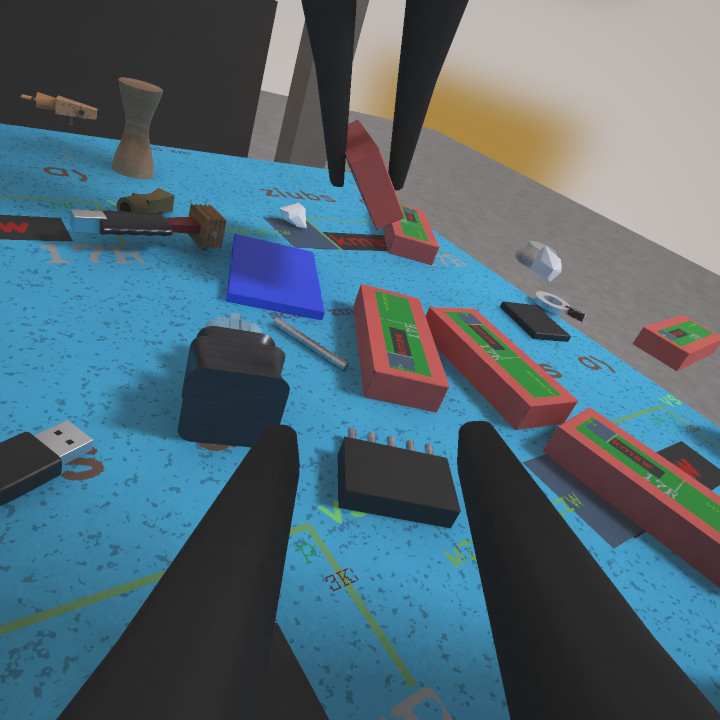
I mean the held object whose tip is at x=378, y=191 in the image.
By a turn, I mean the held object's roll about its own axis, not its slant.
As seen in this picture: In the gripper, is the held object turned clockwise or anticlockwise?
Anticlockwise
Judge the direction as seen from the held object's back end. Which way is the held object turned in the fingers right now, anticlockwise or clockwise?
Clockwise
